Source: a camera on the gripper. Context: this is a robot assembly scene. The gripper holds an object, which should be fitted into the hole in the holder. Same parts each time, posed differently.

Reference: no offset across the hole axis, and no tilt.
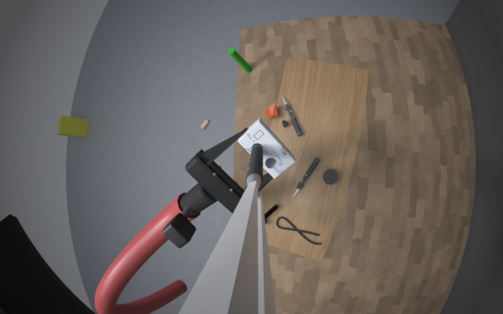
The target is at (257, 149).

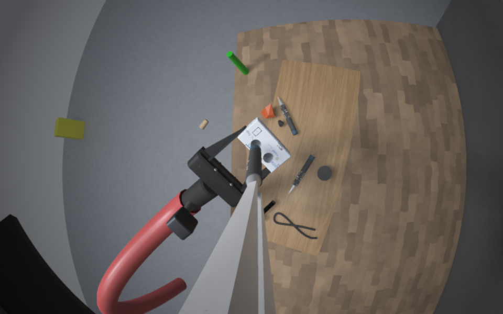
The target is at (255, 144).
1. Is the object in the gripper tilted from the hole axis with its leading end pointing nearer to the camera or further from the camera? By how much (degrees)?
0°

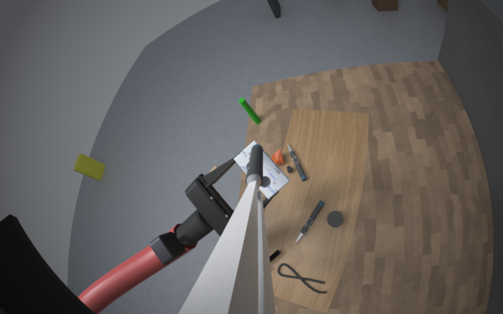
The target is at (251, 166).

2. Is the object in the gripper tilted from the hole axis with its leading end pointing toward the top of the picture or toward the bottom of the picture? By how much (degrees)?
21° up
